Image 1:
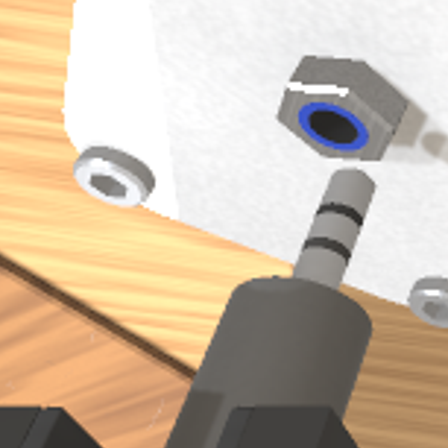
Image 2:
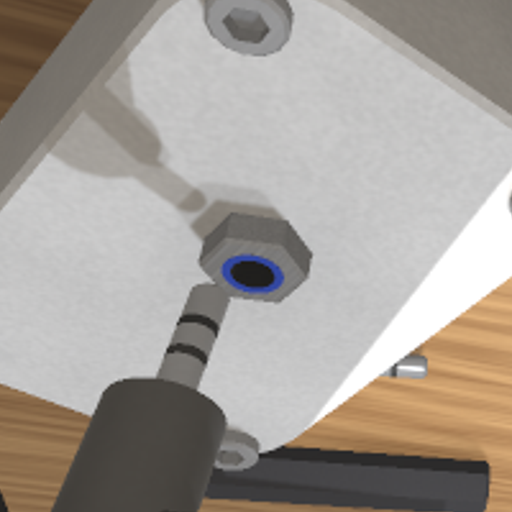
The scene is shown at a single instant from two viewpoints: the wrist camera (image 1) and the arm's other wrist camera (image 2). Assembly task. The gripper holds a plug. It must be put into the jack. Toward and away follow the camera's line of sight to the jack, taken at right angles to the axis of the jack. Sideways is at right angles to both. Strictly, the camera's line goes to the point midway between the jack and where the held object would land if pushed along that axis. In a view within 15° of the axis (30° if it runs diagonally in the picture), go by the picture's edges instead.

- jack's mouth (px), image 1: x=333, y=126
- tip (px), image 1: x=355, y=178
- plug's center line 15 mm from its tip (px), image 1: x=297, y=327
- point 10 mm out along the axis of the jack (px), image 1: x=283, y=217
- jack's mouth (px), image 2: x=252, y=274
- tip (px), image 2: x=212, y=292
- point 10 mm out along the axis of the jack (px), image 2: x=234, y=355
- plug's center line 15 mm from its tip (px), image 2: x=161, y=422
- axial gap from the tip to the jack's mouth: 4.1 mm
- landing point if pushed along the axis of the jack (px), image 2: x=220, y=259
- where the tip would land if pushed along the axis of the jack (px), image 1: x=373, y=142
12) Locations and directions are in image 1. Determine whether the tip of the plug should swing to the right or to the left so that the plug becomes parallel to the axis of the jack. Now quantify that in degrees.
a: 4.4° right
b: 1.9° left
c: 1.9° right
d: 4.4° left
a
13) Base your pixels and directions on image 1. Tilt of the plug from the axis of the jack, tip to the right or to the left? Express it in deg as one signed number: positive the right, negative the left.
-4.4
